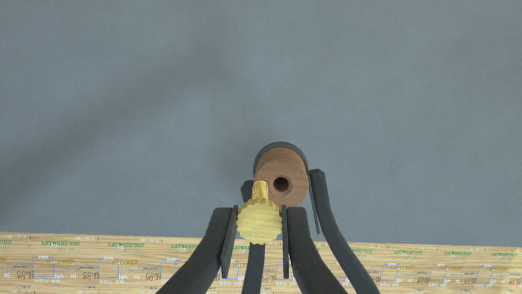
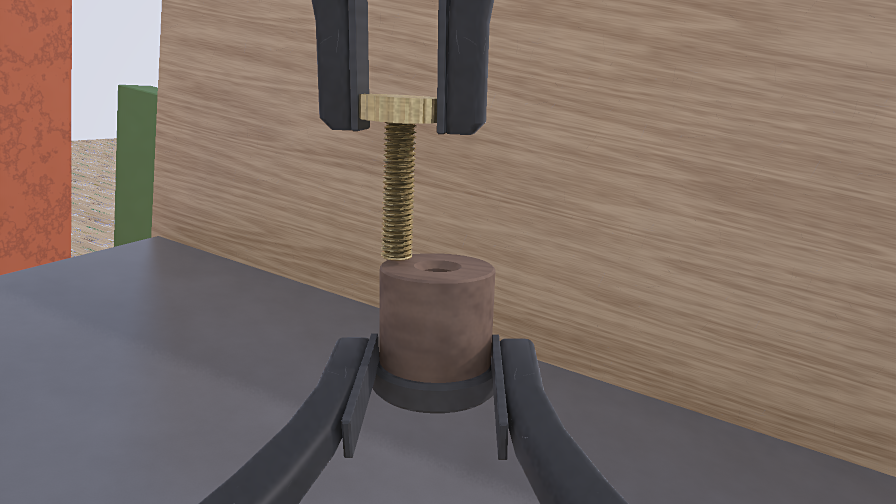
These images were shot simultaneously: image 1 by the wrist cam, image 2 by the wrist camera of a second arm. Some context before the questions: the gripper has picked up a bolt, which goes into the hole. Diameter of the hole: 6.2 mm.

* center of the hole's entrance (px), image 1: (281, 185)
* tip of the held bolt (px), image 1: (260, 187)
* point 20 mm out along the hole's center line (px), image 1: (281, 206)
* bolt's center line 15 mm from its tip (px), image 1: (259, 204)
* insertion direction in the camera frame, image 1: [0.04, -0.25, 0.97]
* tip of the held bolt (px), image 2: (396, 256)
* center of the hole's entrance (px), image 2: (437, 265)
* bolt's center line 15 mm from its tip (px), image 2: (398, 176)
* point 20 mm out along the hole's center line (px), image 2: (440, 156)
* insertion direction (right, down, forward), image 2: [-0.03, 0.97, 0.24]
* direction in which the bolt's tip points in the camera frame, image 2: [-0.05, 0.96, 0.28]
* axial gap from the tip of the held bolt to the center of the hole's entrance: 1.2 mm
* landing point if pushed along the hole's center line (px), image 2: (396, 262)
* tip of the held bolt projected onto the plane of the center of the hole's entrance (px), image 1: (260, 186)

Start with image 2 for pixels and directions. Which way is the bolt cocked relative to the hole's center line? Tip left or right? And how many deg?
left, 1°

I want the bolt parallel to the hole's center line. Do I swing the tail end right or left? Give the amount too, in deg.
left, 1°

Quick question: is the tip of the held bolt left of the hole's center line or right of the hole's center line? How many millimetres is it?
left, 7.7 mm

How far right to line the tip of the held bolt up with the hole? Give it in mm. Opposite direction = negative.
7.7

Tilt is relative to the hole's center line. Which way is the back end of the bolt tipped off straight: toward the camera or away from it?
The back end is tipped toward the camera.

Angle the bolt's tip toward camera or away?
toward

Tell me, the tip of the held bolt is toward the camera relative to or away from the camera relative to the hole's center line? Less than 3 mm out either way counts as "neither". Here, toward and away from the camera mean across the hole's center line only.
neither

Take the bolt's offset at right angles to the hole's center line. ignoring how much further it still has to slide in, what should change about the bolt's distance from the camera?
make it closer
